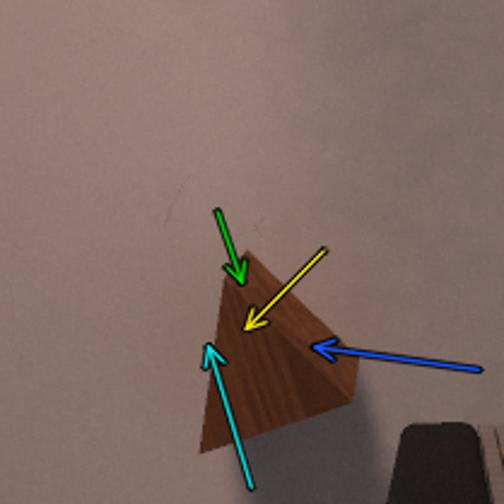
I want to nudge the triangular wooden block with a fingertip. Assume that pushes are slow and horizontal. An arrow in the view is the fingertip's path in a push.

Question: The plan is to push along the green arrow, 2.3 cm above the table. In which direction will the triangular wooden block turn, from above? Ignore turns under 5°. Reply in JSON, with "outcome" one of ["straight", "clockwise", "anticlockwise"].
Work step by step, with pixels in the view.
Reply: The push goes from (217, 211) to (241, 282).
In the view, it goes mostly down.
The center of mass is at (268, 356).
The push's line passes through the center of mass.
Pushing down, through the center of mass, slides it with almost no turn.
Answer: {"outcome": "straight"}
